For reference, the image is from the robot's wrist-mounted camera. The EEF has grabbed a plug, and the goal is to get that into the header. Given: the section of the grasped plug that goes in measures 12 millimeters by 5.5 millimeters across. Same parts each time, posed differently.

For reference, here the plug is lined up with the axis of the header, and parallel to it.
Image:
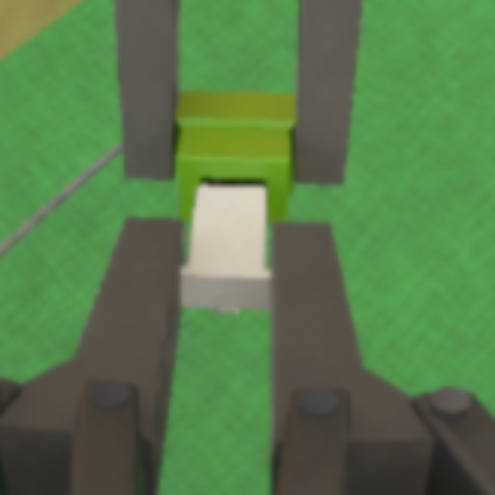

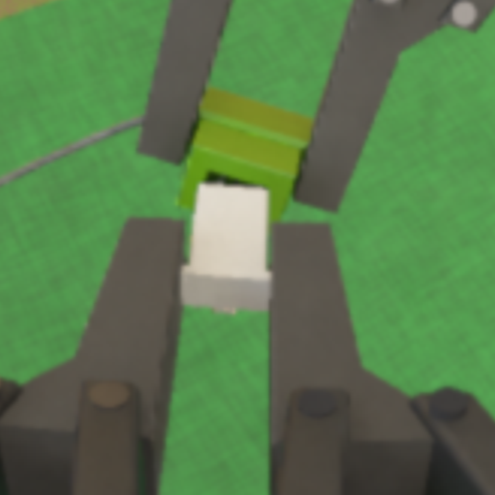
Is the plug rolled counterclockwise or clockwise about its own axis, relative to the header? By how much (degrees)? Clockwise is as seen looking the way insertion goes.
counterclockwise, 11 deg

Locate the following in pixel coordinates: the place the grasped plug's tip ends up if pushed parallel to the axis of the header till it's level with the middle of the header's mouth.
(238,176)

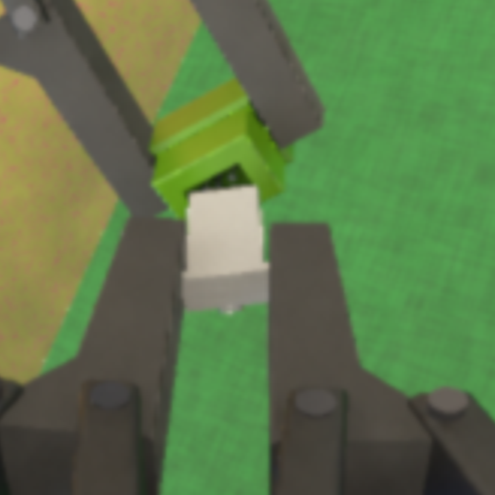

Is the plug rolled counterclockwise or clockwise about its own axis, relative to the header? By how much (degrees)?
clockwise, 24 deg

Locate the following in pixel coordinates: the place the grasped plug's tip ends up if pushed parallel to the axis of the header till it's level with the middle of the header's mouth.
(226,192)

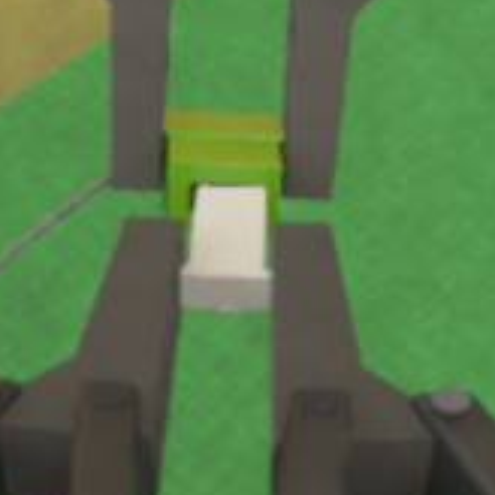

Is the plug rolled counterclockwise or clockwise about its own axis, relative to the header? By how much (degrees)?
counterclockwise, 3 deg

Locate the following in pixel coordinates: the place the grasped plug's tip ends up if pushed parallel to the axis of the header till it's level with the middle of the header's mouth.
(232,197)
